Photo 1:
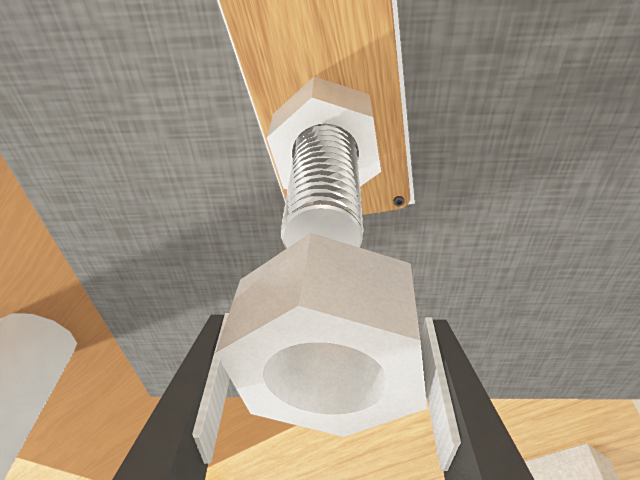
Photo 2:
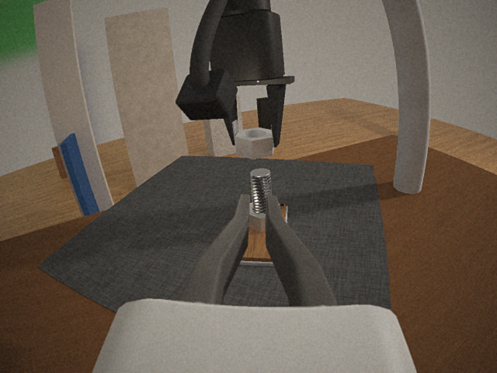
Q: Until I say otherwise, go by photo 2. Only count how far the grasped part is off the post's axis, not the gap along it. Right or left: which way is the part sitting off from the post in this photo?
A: left
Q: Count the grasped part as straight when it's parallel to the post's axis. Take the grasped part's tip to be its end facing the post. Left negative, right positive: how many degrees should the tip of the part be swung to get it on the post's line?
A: 2°
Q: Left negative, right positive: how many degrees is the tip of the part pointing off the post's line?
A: -2°
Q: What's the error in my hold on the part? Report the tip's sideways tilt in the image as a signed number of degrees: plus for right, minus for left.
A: -2°
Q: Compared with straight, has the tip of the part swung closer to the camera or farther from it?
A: farther
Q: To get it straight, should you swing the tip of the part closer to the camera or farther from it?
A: closer
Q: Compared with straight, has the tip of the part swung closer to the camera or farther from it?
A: farther
